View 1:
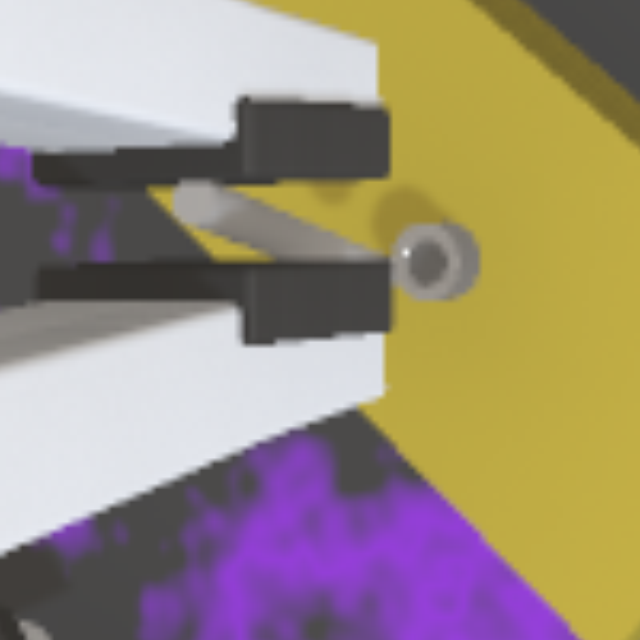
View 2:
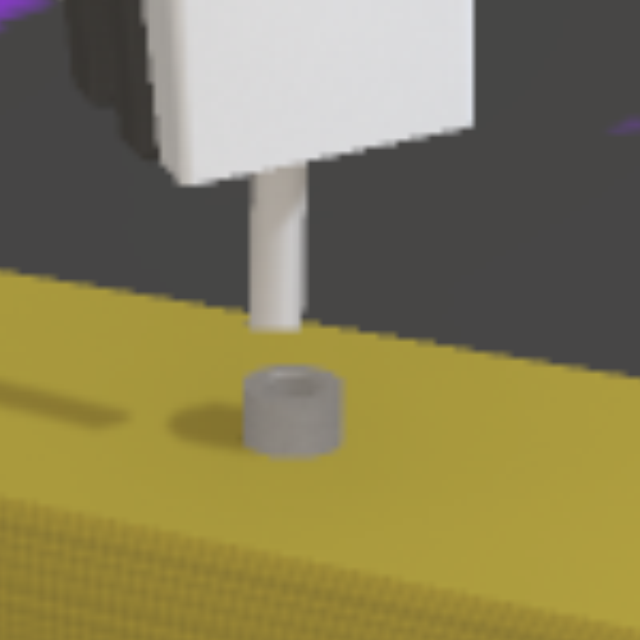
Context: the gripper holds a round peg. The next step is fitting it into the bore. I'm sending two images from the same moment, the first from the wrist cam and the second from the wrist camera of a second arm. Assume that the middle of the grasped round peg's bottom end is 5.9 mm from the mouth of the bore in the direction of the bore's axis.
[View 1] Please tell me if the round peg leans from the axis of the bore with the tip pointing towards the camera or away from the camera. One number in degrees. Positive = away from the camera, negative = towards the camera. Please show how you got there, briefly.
Tip at (378, 275)
30 mm back along its center line: (229, 214)
If it were straight, that would be at (201, 288)
The difference has a component of 27.1 px towards the camera
At about 9.31 px/mm, that's 27.1 / 9.31 = 2.9 mm
Its back end leans asin(2.9 / 30) = 6° that way, so its tip points away from the camera
Final answer: 6
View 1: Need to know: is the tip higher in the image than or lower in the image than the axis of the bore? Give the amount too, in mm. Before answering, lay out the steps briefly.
Tip at (378, 275), bore at (425, 262)
Gap along the axis ≈ 5.9 mm
Pushed straight in, it lands at (407, 273)
Its miss has a component of 10.3 px down in the image
Scale that way ≈ 9.63 px/mm
Offset = 10.3 / 9.63 = 1.1 mm
Final answer: Lower, 1.1 mm
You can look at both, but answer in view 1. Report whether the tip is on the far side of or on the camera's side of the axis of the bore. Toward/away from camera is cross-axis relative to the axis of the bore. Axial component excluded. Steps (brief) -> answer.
View 1: tip at (378, 275), bore at (425, 262)
View 2: tip at (274, 326), bore at (293, 384)
Let g be the gap along the axis, d the offset away from view 1's camera, and s the offset downward in view 1
s ≈ 1.1 mm
In view 1 it looks 4.8 mm out along the axis: 0.49 g + 0.87 d - 0.01 s = 4.8
In view 2 it looks 4.6 mm out along the axis: 0.91 g - 0.16 d - 0.38 s = 4.6
Solving: g = 5.9 mm, d = 2.2 mm
Final answer: Far side
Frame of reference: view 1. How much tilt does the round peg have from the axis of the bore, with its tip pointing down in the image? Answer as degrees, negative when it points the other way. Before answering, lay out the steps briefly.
Tip at (378, 275)
30 mm back along its center line: (229, 214)
If it were straight, that would be at (201, 288)
The difference has a component of 72.2 px up in the image
At about 11.48 px/mm, that's 72.2 / 11.48 = 6.3 mm
Its back end leans asin(6.3 / 30) = 12° that way, so its tip points down in the image
Final answer: 12
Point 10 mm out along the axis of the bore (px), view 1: (375, 265)
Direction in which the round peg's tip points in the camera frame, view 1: [0.43, 0.20, 0.88]
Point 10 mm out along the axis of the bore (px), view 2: (296, 270)
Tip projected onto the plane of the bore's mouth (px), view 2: (273, 393)
